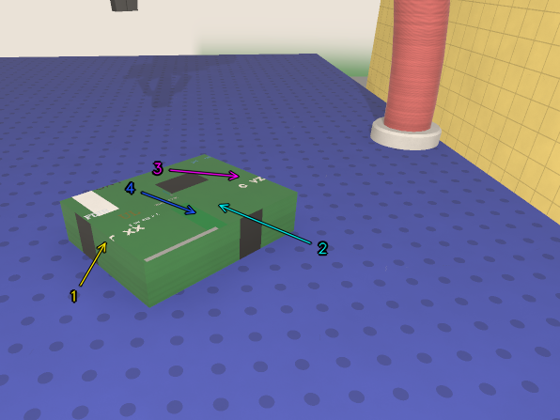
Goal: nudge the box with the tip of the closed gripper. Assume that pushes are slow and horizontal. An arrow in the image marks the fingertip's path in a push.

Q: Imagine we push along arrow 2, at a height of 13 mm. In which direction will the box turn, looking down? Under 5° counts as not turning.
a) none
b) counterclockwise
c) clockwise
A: b
